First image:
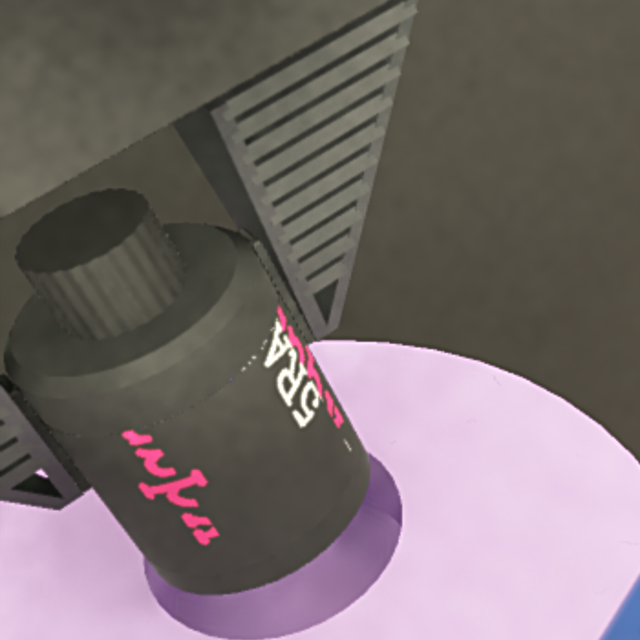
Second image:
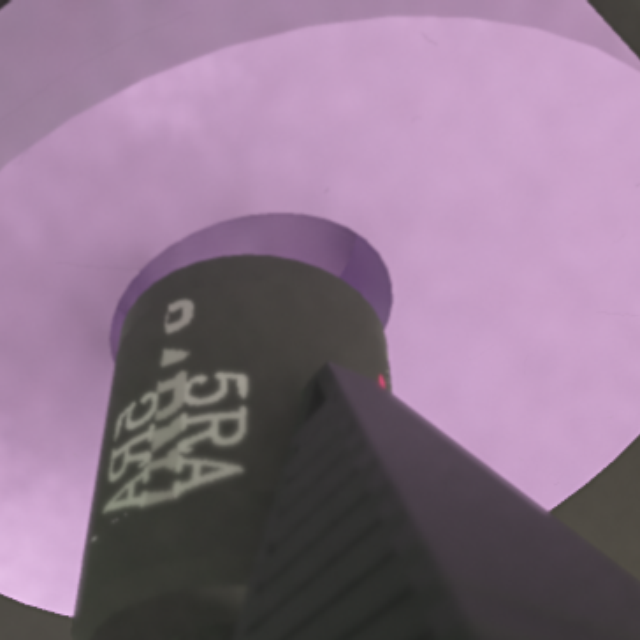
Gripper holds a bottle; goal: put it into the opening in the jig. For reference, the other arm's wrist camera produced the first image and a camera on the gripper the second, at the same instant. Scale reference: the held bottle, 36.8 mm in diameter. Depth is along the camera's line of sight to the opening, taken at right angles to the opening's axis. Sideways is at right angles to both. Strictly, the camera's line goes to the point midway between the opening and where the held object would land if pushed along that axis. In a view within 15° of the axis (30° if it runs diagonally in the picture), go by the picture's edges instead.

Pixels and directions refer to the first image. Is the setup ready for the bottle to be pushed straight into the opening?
Not yet. Tilt the bottle's rear end 8.3° right and 11.1° towards the camera, pivoting on its leading end. Then slide it straight in.
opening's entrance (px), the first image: [274, 530]
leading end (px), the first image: [265, 511]
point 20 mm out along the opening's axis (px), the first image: [244, 455]
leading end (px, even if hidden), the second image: [254, 347]
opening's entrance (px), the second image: [255, 329]
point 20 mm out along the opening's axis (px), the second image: [288, 437]
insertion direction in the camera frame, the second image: [-0.24, -0.76, 0.60]
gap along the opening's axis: 0.4 cm
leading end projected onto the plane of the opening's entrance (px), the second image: [247, 327]
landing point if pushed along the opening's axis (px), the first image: [271, 526]
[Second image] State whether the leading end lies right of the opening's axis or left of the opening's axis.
left
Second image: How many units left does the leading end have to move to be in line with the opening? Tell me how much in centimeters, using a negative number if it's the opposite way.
-0.1
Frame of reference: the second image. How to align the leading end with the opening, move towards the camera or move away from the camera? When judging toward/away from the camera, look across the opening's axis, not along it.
away
